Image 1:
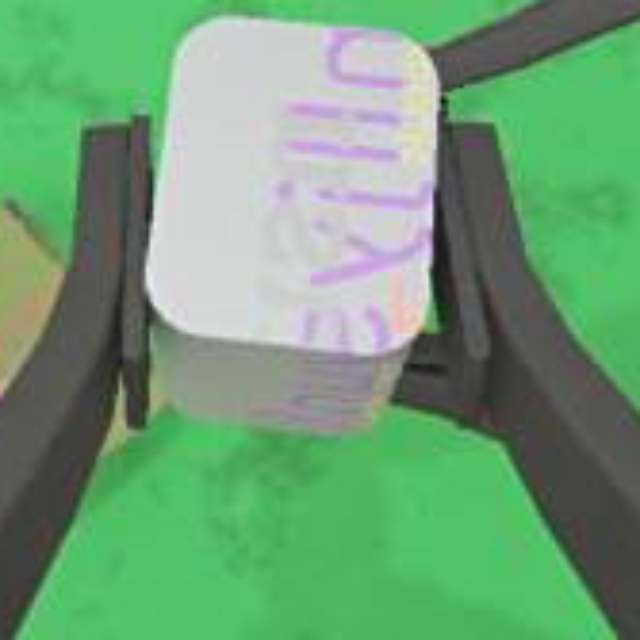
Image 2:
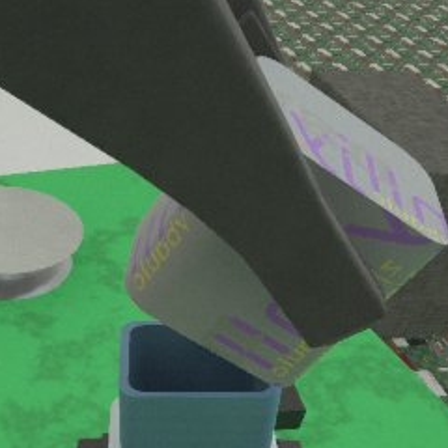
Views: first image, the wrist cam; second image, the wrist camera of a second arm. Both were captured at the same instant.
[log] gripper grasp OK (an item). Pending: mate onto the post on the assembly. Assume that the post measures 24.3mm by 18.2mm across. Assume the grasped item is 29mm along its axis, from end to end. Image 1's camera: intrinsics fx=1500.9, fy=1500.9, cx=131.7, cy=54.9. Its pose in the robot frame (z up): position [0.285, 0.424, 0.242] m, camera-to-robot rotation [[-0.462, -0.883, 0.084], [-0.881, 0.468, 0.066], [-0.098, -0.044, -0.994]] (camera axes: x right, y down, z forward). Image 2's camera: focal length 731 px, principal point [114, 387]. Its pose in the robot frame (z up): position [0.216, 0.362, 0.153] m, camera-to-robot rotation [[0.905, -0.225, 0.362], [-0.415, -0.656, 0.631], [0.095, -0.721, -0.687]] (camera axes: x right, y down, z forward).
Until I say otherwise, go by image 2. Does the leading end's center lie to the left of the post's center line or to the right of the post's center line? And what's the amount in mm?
right, 2 mm

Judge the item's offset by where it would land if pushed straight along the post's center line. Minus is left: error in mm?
2 mm

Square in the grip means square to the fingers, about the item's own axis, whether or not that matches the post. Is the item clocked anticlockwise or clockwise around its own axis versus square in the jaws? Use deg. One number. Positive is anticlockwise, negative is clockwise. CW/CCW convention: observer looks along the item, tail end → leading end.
-7

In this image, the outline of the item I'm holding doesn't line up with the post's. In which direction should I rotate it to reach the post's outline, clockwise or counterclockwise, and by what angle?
Counterclockwise, 7°.

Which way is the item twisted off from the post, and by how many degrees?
Clockwise, 7°

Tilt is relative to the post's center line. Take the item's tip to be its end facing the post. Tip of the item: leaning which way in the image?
Left

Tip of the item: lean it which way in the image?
Right
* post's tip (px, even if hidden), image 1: [283, 279]
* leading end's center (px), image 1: [280, 284]
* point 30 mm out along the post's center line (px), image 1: [281, 355]
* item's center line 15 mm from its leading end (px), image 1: [287, 232]
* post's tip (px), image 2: [197, 356]
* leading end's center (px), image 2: [214, 301]
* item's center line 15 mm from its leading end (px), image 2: [279, 227]
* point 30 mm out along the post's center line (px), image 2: [210, 178]
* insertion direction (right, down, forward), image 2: [0.02, 0.73, 0.68]
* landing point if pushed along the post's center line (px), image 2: [209, 356]
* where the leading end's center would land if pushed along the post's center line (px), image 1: [280, 262]
